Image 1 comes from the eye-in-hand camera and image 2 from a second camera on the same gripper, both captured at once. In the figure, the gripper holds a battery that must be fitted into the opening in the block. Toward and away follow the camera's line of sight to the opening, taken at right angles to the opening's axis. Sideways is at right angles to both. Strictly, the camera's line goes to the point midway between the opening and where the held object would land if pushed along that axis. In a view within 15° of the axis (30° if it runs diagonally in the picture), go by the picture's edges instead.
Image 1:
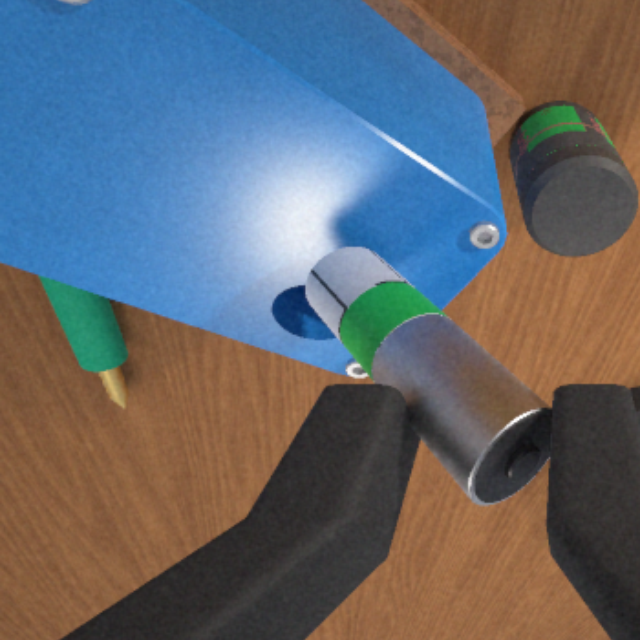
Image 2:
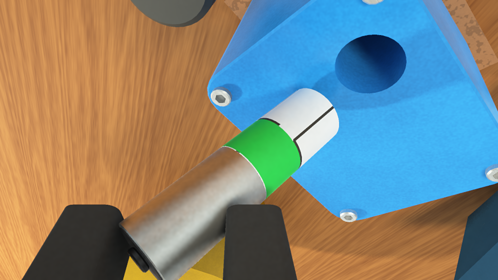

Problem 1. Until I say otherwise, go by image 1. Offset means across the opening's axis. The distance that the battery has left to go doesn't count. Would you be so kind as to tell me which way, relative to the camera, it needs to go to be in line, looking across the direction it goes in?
Away from the camera
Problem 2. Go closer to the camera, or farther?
Farther.
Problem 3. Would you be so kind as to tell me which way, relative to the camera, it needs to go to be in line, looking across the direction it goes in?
Away from the camera
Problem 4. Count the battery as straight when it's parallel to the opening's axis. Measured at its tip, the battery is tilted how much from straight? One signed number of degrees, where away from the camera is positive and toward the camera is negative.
+18°
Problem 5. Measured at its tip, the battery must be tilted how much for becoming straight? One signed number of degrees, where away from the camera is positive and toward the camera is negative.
-18°
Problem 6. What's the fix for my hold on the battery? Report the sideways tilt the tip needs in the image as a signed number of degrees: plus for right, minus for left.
26°
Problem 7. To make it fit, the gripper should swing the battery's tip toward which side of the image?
Right
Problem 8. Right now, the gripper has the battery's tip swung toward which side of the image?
Left
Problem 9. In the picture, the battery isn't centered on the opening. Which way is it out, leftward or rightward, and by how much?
Rightward, 4 mm
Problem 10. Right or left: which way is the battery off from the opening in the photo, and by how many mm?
Right, 4 mm
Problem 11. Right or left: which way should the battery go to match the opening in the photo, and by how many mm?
Left, 4 mm
